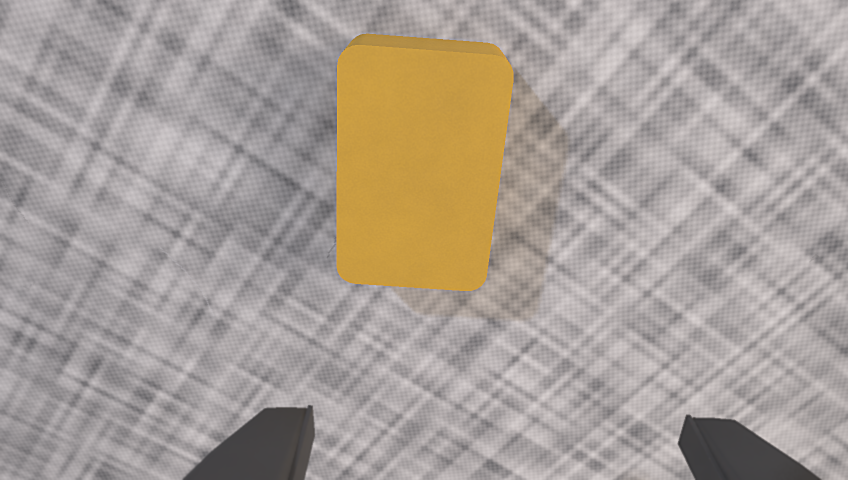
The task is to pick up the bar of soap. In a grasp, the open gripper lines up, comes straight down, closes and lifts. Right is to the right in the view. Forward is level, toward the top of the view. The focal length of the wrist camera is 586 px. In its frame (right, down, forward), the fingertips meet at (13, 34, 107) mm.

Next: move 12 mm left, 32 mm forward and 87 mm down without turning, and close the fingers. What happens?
The fingers miss it, and close on air.

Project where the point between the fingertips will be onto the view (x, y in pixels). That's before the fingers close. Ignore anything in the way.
(434, 122)

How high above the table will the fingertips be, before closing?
26 mm
